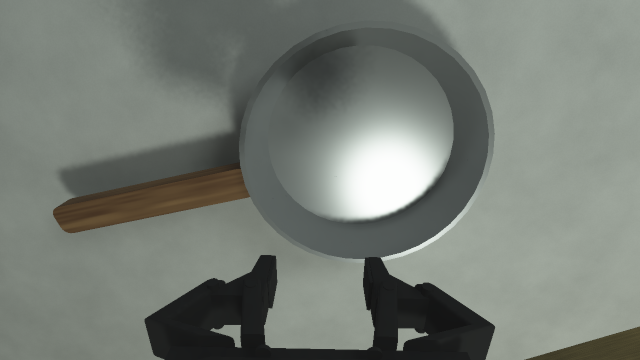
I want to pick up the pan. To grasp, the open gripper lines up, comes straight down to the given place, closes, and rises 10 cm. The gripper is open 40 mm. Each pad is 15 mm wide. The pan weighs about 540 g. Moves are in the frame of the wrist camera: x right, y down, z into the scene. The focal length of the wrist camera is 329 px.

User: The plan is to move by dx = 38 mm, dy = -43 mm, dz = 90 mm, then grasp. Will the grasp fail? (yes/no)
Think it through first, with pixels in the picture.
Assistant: Open fingertips: (344, 176) and (399, 177)
Their height above the table: 14 mm
Way in: clear.
Between the pads: nothing. They close 10 mm short of it.
Answer: yes
